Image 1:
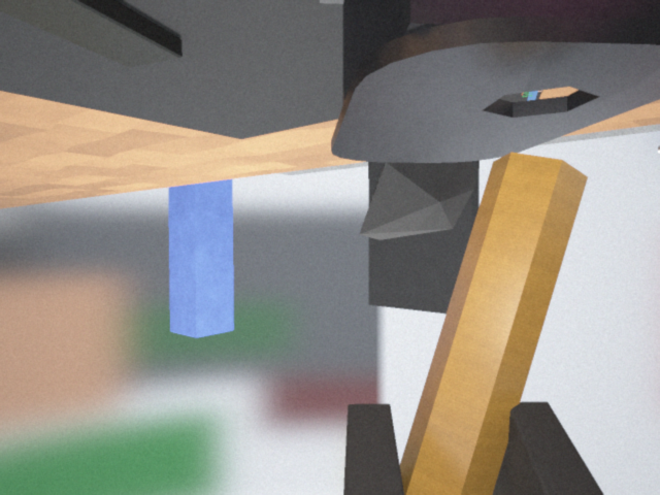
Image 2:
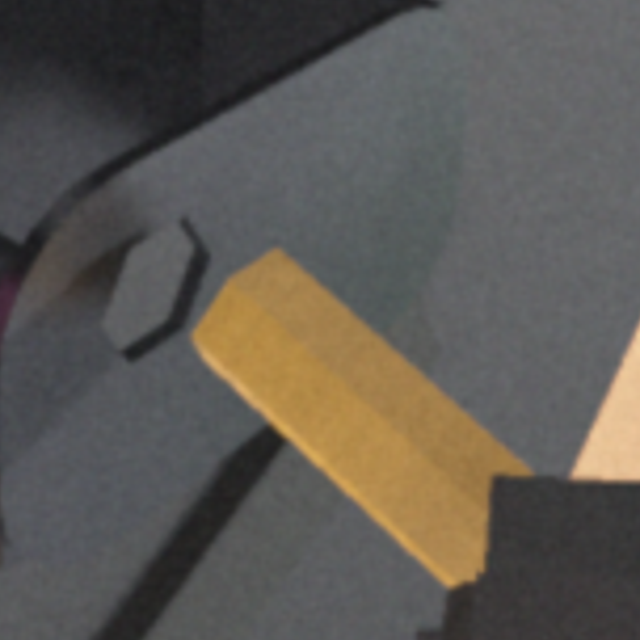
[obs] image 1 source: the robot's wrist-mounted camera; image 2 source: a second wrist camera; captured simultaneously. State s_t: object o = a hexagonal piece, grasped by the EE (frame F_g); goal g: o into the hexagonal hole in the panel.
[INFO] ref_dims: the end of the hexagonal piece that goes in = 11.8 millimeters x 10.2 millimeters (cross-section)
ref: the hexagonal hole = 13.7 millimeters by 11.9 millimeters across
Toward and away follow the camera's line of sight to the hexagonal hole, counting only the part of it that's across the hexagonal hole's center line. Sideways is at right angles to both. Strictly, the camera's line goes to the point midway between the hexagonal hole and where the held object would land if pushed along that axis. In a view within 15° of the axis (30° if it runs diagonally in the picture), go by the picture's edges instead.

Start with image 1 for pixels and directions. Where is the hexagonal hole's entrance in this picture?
[537, 104]
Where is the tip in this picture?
[538, 169]
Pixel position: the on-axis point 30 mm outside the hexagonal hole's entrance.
[535, 338]
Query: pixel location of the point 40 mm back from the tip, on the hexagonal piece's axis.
[449, 461]
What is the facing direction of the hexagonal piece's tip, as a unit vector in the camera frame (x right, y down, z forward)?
[0.30, -0.95, 0.03]
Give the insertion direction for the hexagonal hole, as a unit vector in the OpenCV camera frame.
[0.00, -1.00, -0.03]
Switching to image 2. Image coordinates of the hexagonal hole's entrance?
[158, 289]
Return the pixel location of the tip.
[240, 303]
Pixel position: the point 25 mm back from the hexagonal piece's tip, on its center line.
[451, 494]
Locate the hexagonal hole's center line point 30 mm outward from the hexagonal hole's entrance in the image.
[430, 425]
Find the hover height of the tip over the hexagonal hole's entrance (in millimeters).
8 mm
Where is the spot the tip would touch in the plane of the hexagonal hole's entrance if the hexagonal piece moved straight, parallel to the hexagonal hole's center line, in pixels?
[172, 270]
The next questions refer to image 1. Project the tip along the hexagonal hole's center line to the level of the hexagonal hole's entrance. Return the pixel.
[538, 108]
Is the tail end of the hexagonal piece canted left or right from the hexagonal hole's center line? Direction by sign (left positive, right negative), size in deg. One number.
14.8
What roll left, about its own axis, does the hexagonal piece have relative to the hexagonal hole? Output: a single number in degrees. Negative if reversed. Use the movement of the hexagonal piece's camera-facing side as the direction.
2.5
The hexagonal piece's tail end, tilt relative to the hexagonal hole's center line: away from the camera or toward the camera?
Toward
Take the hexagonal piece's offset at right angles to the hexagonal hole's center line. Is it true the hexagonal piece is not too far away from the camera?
No
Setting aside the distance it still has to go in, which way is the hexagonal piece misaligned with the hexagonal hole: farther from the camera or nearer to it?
Farther
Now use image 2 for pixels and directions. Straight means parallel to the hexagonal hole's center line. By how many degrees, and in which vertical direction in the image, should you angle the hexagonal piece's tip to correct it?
14.2° down
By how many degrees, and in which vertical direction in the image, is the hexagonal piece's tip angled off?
14.2° up
